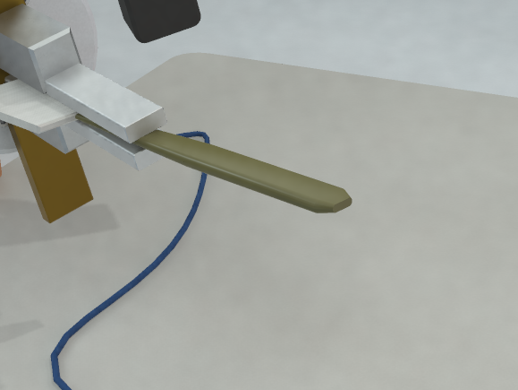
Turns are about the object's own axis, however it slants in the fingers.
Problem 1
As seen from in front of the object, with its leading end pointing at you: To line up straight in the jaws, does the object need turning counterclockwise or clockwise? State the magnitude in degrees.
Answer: counterclockwise, 13°
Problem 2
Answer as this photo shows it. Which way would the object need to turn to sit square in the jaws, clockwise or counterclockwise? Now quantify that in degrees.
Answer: counterclockwise, 13°
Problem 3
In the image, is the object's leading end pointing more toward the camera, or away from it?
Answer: toward
